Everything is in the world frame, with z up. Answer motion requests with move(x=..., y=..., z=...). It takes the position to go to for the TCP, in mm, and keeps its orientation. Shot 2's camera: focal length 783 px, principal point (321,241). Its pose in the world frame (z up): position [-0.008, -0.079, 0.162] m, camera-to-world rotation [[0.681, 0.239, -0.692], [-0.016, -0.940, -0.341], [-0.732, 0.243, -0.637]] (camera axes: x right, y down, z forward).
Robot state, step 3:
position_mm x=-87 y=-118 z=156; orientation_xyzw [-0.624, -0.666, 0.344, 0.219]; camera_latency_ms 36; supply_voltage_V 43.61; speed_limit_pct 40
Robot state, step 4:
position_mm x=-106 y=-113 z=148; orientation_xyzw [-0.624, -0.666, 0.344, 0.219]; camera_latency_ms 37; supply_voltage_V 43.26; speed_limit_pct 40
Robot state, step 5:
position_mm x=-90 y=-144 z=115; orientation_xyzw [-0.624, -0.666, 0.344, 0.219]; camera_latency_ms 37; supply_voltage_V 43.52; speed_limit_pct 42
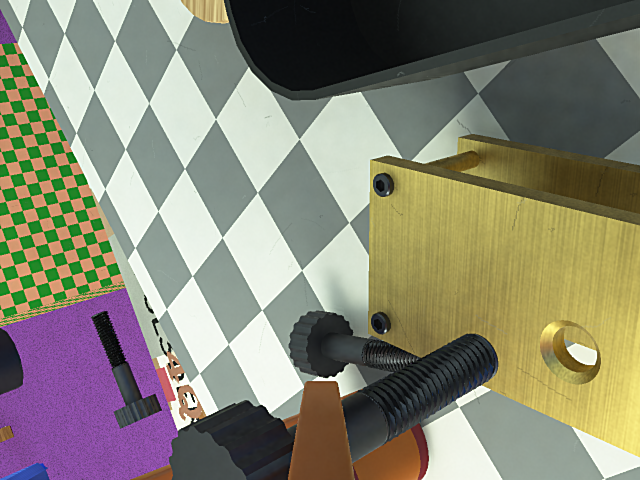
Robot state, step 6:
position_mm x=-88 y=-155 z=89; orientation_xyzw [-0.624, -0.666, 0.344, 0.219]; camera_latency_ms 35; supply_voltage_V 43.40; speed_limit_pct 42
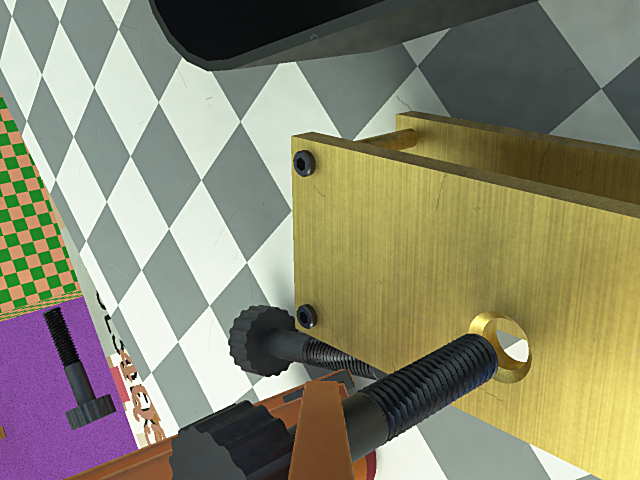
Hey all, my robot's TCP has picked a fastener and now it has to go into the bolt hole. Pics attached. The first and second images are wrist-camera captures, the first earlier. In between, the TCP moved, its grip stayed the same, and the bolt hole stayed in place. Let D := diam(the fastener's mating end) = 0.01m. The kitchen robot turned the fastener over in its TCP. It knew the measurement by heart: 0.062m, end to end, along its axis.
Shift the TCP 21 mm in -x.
move(x=-109, y=-155, z=89)
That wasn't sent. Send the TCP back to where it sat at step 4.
move(x=-106, y=-113, z=148)
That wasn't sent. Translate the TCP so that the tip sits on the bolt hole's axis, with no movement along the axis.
move(x=-87, y=-154, z=89)
